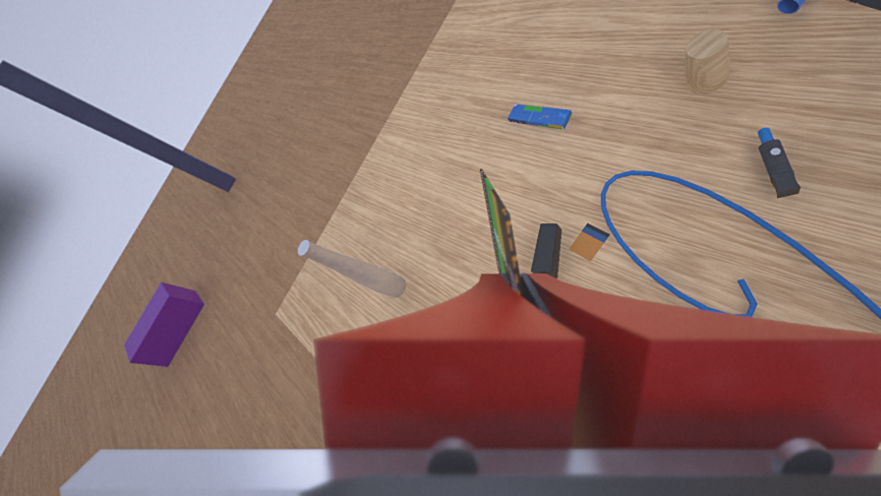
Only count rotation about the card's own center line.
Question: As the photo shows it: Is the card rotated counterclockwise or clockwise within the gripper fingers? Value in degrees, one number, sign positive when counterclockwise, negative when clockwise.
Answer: 12.0
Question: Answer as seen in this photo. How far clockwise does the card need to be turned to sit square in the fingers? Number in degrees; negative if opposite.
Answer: 12.0
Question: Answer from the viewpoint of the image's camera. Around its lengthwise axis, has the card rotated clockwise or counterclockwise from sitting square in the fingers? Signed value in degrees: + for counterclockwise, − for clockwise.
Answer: 12.0
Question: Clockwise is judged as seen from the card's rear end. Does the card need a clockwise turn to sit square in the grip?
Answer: yes
